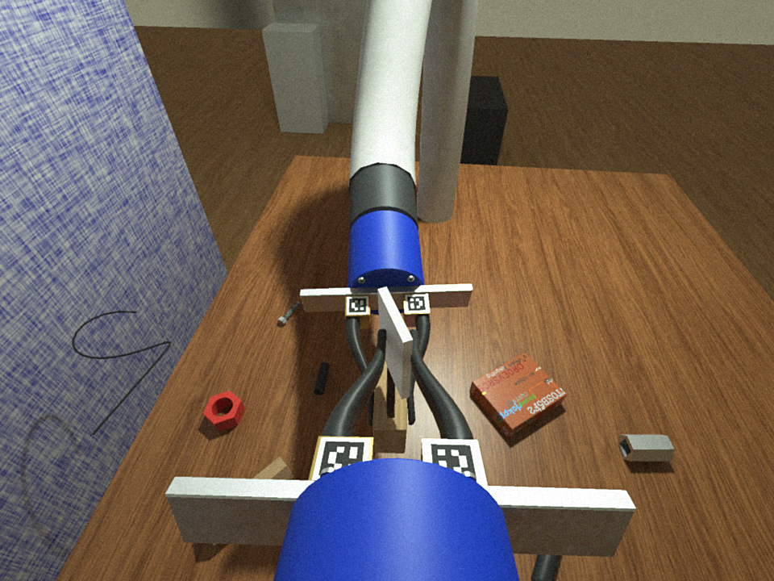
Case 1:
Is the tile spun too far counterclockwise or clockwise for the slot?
Counterclockwise
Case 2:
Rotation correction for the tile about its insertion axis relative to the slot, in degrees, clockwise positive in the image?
+22
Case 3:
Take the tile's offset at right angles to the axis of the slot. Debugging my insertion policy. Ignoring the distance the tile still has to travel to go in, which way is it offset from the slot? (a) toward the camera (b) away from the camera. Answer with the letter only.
b
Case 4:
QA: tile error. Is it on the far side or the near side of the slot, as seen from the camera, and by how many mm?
Far side, 2.5 mm
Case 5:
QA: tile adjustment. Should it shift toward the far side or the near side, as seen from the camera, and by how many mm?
Near side, 2.5 mm
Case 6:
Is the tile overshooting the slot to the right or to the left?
right
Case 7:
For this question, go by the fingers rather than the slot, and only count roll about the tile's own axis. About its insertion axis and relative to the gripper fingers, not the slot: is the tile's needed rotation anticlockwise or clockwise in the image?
clockwise
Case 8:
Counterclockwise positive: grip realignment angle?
-22°
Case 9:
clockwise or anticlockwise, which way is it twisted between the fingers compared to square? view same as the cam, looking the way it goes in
anticlockwise
